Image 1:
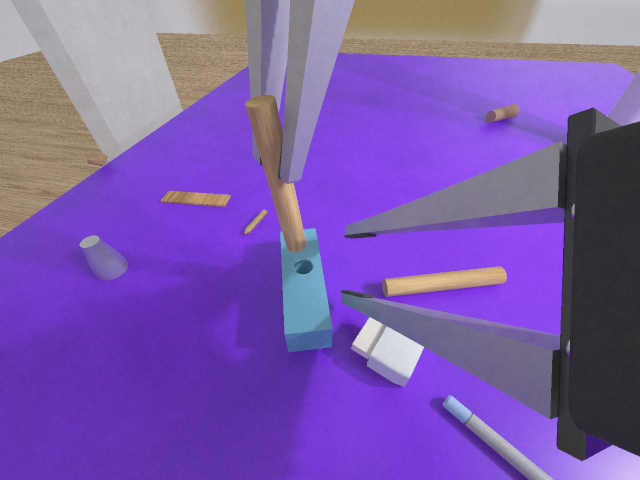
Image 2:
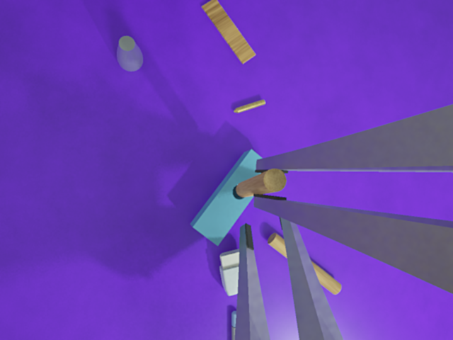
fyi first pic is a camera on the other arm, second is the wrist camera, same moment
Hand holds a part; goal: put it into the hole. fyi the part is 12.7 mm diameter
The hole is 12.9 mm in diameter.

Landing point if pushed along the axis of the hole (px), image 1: (298, 266)
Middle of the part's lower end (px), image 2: (243, 189)
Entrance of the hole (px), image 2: (239, 192)
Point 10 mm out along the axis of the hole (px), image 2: (242, 192)

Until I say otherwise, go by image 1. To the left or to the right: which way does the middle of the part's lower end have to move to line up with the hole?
Right

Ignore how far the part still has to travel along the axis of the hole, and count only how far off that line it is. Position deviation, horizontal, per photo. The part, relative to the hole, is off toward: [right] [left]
Left
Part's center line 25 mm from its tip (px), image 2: (250, 187)
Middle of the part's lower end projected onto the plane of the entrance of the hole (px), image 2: (237, 189)
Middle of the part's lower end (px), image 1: (296, 244)
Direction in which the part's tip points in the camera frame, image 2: [-0.14, 0.12, 0.98]
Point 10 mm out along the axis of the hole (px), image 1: (302, 256)

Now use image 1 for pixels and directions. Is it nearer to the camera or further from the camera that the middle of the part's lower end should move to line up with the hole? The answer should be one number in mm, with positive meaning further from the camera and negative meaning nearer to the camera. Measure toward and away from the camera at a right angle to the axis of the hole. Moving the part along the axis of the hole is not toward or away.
-1
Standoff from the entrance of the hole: 21 mm

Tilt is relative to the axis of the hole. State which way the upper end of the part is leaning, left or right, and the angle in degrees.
Left, 5.7 degrees
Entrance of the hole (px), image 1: (303, 266)
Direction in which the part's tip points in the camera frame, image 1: [0.12, 0.67, 0.73]
